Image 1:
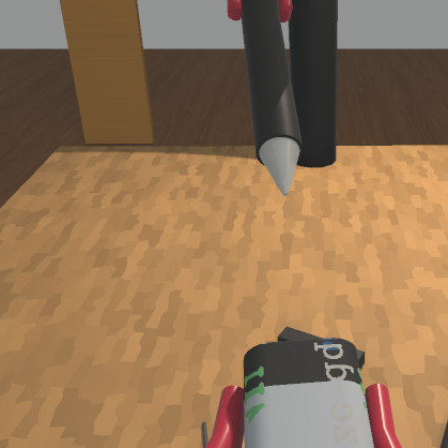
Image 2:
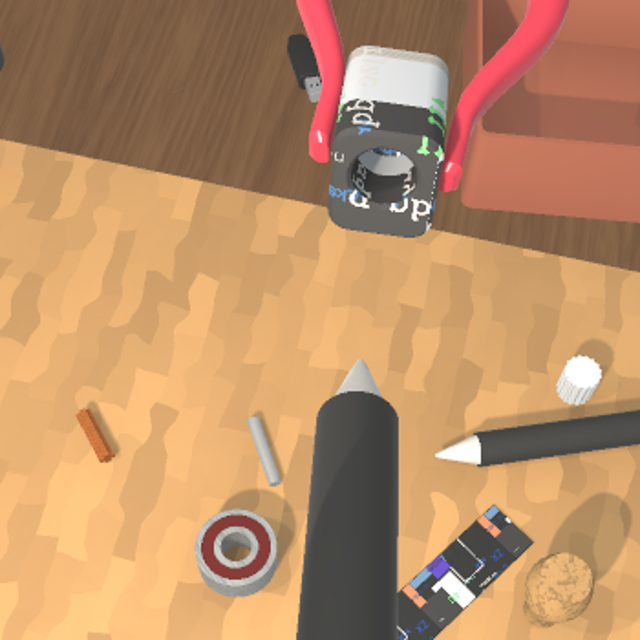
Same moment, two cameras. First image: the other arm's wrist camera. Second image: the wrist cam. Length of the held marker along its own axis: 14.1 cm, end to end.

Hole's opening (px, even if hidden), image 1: (300, 370)
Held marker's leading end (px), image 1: (285, 194)
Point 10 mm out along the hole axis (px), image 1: (297, 340)
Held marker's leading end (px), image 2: (360, 361)
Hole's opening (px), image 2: (383, 179)
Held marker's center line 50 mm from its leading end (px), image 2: (352, 522)
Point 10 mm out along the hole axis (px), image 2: (381, 203)
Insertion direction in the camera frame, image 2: [0.07, -0.80, 0.59]
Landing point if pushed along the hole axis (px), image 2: (383, 167)
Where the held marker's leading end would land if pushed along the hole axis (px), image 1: (302, 362)
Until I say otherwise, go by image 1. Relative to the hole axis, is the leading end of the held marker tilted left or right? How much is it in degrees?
Right, 2 deg
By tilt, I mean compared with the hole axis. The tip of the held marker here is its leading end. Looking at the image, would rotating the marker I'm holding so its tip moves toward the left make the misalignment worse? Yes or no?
No
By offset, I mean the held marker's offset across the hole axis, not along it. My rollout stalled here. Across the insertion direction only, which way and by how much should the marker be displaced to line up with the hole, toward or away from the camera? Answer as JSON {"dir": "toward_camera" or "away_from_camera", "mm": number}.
{"dir": "away_from_camera", "mm": 4}
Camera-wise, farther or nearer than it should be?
Nearer
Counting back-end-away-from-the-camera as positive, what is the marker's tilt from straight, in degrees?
-9 degrees
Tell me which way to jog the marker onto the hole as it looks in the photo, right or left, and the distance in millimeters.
Left, 1 millimeter
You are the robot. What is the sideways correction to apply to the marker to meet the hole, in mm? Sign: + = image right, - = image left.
-1 mm
